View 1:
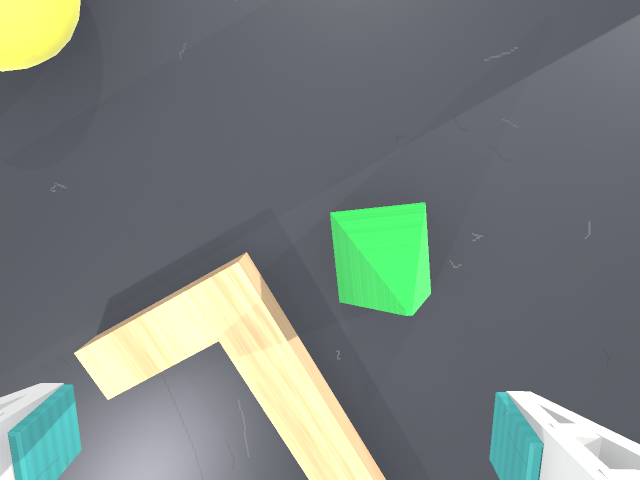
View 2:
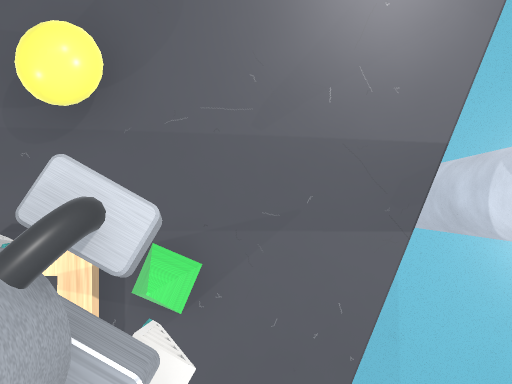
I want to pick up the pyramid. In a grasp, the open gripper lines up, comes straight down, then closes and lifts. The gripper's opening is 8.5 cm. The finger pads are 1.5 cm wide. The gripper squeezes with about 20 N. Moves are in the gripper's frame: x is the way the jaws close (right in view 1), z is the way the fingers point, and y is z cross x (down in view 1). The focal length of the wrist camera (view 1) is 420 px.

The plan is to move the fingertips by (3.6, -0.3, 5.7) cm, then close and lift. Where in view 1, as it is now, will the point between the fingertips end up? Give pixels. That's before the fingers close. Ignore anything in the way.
(410, 309)

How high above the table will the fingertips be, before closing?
4.8 cm

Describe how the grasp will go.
It's held firmly, and lifts cleanly.
